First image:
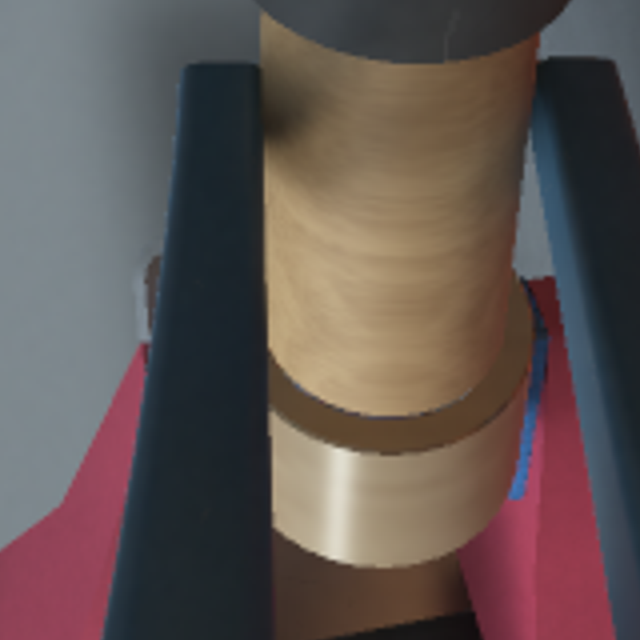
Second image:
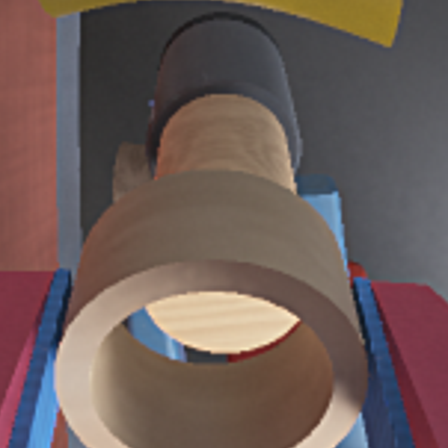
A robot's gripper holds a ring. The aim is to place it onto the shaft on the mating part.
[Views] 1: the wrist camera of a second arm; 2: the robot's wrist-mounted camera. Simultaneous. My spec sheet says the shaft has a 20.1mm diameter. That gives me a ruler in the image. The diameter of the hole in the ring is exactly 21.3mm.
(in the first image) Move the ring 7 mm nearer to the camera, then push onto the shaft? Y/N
Yes. It's already straight, so go ahead.
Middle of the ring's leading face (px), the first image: (380, 314)
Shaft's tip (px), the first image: (382, 308)
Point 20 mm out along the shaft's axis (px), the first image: (372, 461)
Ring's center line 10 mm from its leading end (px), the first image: (375, 387)
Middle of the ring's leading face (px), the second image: (211, 286)
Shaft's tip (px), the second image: (226, 287)
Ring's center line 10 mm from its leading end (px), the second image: (211, 349)
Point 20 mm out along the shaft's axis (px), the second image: (229, 406)
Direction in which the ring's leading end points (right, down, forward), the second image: [-0.04, -0.69, 0.72]
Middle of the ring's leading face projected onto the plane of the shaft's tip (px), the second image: (211, 238)
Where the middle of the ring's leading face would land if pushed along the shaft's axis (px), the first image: (384, 240)
